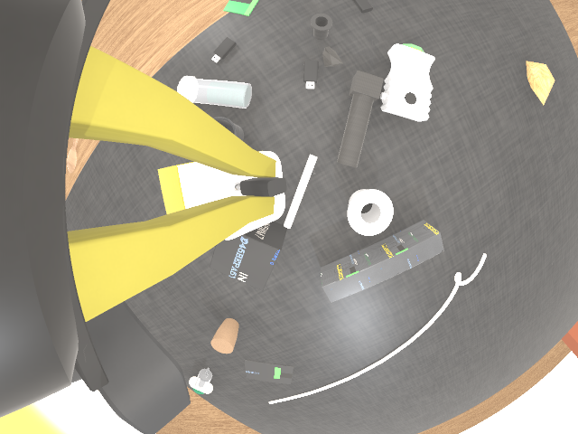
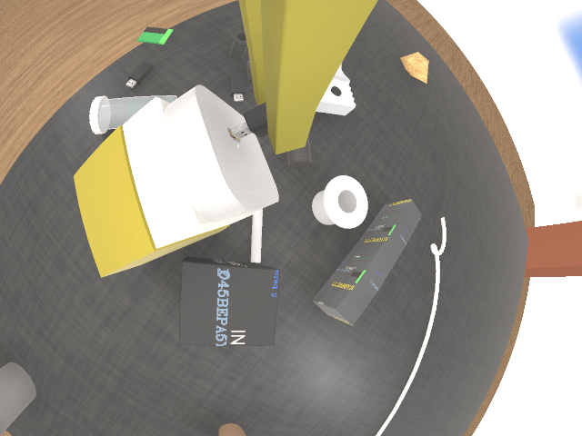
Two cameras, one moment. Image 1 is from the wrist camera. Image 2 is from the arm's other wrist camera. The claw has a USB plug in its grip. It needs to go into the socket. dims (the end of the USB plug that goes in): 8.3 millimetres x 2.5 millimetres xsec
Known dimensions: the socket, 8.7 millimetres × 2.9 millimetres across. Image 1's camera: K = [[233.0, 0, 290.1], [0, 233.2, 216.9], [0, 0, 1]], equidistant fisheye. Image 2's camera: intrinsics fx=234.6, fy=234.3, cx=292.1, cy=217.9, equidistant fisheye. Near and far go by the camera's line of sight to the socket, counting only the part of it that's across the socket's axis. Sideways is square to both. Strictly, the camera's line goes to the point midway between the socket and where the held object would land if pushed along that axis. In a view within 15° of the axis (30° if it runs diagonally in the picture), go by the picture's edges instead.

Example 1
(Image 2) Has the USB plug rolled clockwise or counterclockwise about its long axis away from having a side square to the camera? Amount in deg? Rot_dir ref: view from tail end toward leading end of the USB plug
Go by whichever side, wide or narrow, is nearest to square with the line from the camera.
Clockwise, 23°
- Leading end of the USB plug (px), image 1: [241, 186]
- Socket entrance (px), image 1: [241, 186]
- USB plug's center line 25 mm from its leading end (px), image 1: [272, 186]
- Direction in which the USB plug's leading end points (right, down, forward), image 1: [-0.76, -0.11, 0.64]
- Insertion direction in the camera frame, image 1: [-0.76, -0.11, 0.64]
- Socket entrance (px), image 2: [234, 135]
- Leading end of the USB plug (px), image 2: [235, 134]
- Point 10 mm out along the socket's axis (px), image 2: [258, 123]
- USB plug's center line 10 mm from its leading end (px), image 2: [259, 122]
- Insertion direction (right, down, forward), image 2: [-0.91, 0.36, 0.20]
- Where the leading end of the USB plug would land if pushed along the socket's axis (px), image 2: [234, 135]
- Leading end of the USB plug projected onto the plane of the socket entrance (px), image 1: [240, 186]
